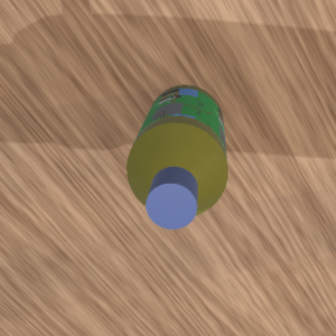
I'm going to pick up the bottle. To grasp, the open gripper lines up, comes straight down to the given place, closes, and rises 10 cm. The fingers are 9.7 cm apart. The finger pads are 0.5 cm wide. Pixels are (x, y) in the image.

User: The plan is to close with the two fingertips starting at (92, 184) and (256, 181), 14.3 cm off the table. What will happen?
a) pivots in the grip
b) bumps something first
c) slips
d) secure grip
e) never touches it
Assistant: d
